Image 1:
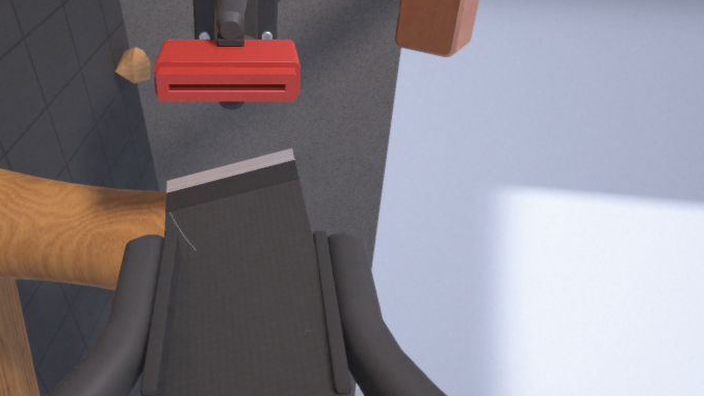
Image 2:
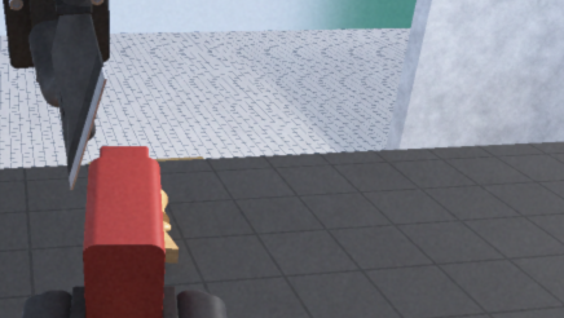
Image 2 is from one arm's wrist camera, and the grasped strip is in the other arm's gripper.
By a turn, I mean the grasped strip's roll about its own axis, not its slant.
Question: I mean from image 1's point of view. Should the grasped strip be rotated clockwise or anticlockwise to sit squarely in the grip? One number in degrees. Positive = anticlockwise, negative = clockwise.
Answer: -15
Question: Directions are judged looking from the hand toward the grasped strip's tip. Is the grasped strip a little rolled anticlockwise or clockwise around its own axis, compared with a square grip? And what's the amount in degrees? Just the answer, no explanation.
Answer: 15° anticlockwise
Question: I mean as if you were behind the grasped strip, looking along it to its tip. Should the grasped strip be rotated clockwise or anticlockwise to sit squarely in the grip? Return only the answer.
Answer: clockwise
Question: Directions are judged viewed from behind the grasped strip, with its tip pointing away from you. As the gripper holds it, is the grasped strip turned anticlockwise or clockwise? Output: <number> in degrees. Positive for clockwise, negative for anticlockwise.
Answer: -15
